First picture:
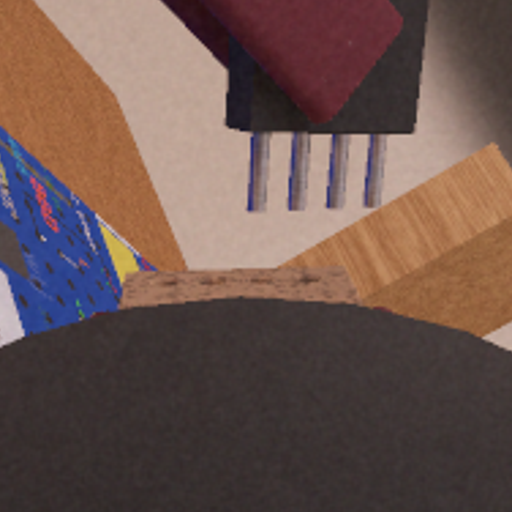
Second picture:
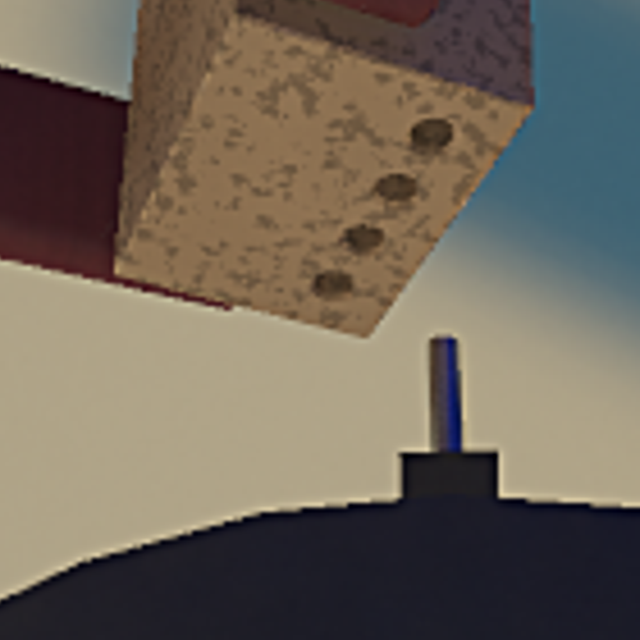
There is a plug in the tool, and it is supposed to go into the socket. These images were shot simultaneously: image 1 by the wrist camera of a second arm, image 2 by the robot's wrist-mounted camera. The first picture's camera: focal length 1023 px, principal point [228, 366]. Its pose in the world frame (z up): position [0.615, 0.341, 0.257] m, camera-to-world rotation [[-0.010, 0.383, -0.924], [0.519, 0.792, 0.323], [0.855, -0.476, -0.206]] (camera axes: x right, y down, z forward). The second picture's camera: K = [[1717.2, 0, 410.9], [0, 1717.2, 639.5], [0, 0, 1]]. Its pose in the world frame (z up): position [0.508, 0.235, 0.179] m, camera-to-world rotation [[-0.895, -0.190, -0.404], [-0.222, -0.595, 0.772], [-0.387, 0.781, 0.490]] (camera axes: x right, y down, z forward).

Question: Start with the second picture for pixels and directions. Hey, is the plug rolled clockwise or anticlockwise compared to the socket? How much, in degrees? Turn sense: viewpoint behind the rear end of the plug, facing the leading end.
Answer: anticlockwise, 25 degrees
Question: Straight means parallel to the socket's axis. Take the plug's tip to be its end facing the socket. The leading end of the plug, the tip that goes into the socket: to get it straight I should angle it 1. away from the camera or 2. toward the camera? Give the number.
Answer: 1
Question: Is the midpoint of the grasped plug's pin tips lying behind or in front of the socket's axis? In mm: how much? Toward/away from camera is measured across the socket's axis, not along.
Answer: behind, 19.0 mm
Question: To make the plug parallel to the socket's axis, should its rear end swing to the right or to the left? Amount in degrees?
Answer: left, 2 degrees
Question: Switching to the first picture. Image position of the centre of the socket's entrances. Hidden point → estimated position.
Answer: [235, 280]
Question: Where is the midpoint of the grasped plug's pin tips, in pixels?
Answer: [315, 208]
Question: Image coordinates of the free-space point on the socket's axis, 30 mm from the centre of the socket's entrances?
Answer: [232, 95]
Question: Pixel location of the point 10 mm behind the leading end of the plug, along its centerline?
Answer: [320, 151]
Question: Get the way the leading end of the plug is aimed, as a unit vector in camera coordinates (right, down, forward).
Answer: [-0.05, 0.95, 0.32]
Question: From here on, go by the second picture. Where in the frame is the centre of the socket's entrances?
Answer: [380, 217]
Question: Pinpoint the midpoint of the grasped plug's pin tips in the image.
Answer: [443, 401]
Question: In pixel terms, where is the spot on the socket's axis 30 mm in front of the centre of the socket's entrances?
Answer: [377, 491]
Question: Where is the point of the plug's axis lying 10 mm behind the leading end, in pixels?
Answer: [447, 489]
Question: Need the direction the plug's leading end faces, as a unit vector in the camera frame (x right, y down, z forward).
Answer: [-0.03, -0.94, 0.33]
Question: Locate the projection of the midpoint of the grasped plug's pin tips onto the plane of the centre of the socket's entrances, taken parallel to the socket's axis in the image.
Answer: [443, 333]
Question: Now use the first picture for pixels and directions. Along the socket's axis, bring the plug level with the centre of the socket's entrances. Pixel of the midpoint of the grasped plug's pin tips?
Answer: [314, 254]
